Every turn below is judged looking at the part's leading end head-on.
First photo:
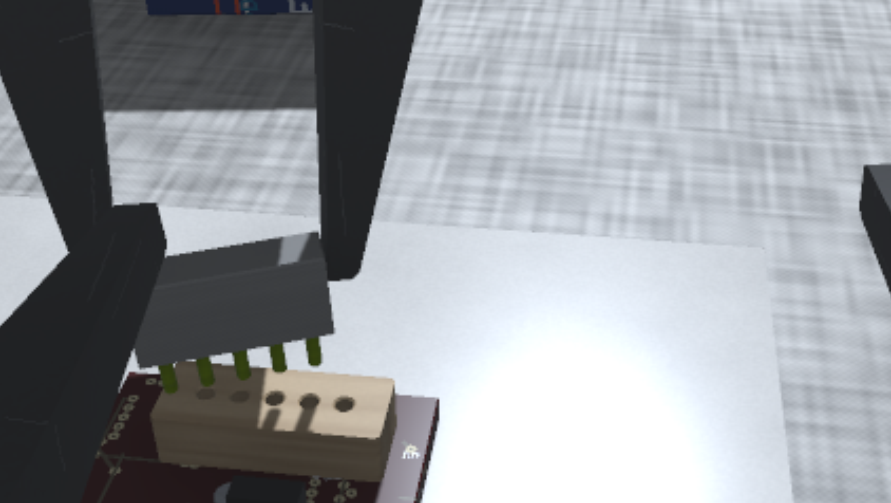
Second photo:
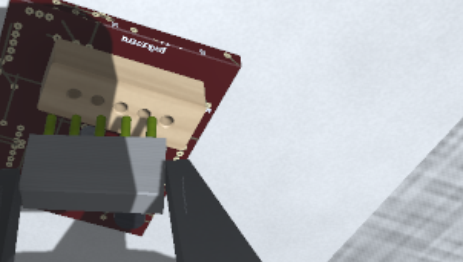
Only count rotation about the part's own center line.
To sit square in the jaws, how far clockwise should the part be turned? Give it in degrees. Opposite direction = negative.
0
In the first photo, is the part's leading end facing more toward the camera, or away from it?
away
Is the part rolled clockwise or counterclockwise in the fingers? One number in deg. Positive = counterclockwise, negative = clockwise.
0
